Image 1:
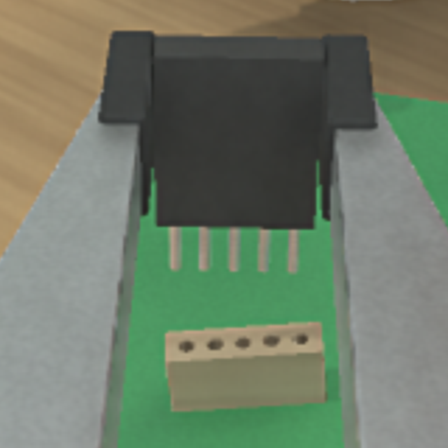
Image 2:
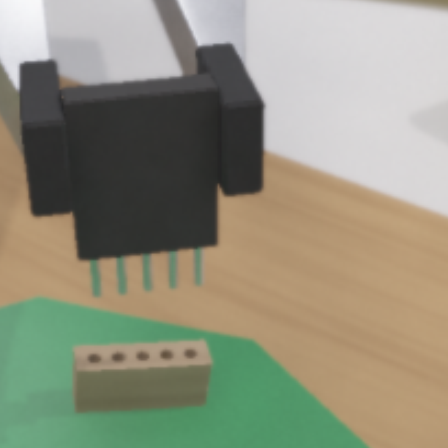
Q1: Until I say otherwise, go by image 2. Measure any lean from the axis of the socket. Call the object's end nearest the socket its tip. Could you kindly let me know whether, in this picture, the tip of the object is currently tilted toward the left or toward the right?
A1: The tip is tilted toward the right.
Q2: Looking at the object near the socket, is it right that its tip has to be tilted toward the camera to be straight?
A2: Yes
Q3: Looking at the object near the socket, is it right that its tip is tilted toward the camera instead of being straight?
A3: No
